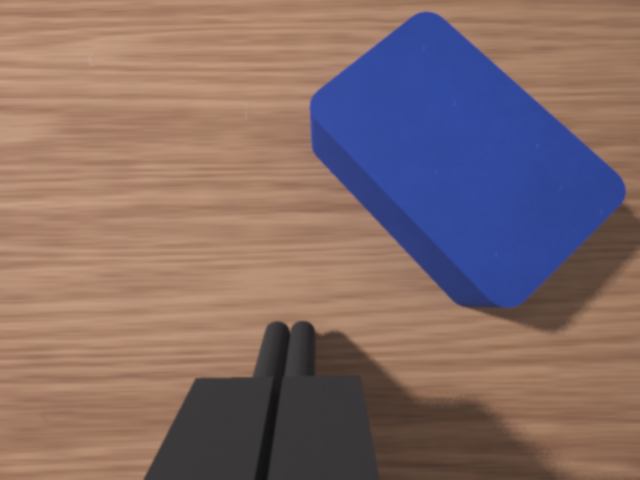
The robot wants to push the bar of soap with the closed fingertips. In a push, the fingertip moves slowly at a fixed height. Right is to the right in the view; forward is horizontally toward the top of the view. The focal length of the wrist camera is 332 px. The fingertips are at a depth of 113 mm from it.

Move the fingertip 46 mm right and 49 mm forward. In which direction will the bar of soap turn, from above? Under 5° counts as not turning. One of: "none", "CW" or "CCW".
none

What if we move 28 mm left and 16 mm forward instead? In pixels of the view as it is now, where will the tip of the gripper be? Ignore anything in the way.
(211, 294)
